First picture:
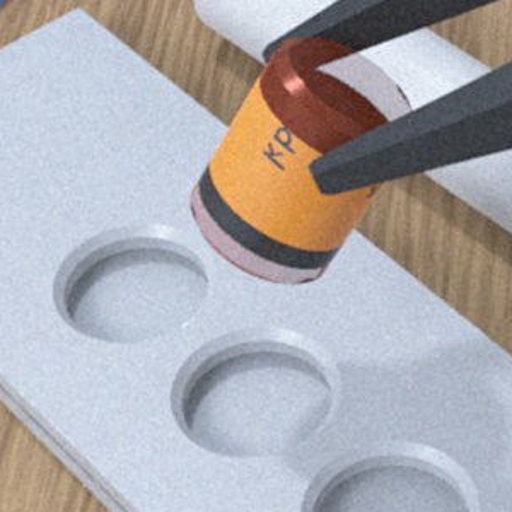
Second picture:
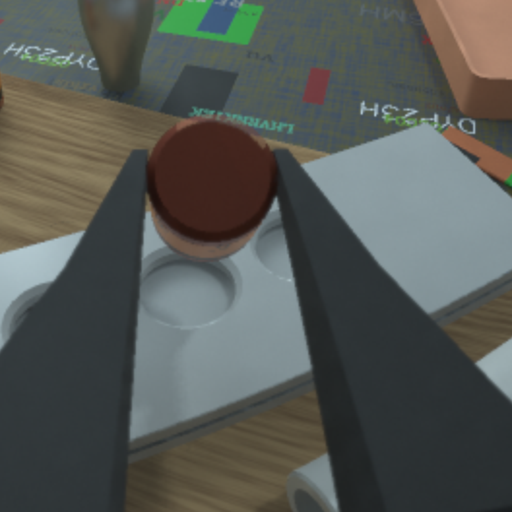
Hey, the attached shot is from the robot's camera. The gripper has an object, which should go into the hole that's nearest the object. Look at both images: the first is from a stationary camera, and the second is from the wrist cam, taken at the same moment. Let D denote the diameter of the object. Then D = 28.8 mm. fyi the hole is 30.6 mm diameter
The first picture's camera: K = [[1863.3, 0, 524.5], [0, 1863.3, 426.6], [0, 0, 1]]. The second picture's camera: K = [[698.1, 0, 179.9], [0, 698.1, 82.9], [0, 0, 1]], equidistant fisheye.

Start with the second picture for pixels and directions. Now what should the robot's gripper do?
Tilt the object's upper end 34° away from the viewer, pivoting on its leading end. Shift the object 0.005 m to the left and 0.005 m away from the viewer. Then push it straight in.
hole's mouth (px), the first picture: [256, 391]
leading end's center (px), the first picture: [255, 237]
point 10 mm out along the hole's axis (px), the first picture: [250, 358]
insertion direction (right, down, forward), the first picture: [0.00, 0.62, 0.78]
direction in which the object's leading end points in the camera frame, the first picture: [-0.53, 0.67, 0.52]
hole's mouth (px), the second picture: [186, 283]
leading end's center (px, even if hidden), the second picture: [205, 209]
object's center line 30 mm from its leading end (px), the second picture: [211, 183]
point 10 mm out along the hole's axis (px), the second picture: [186, 262]
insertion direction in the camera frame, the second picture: [0.00, 0.83, 0.56]
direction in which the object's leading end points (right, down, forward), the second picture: [-0.01, 0.37, 0.93]
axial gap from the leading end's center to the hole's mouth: 0.038 m
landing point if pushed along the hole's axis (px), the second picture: [202, 297]
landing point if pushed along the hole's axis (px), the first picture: [276, 367]

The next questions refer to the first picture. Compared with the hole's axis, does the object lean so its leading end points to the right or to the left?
left

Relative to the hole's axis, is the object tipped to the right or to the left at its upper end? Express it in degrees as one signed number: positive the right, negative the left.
34
